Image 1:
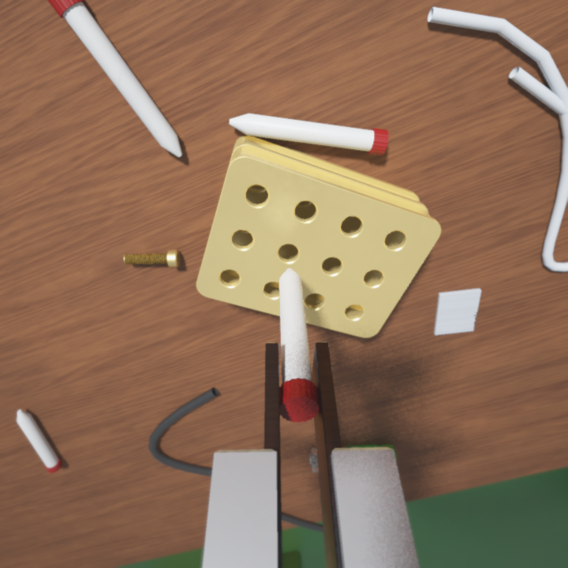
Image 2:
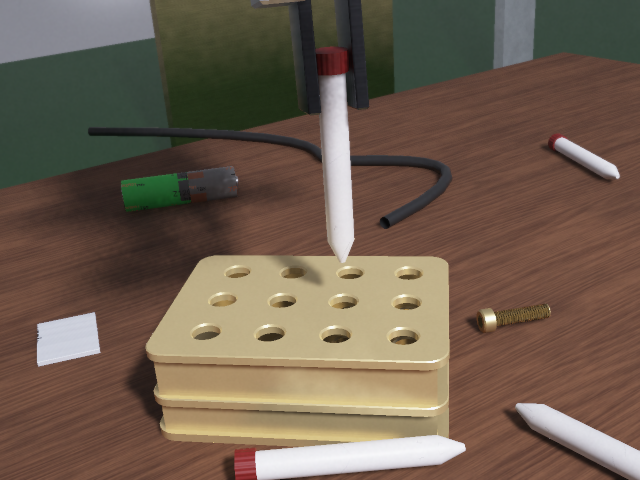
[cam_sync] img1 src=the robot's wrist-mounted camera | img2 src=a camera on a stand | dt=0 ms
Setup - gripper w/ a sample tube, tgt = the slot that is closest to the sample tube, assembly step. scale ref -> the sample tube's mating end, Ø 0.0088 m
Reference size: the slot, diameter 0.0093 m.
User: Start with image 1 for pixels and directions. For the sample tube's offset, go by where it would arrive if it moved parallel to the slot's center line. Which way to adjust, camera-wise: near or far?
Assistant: Far.
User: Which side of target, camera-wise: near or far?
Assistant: Near.
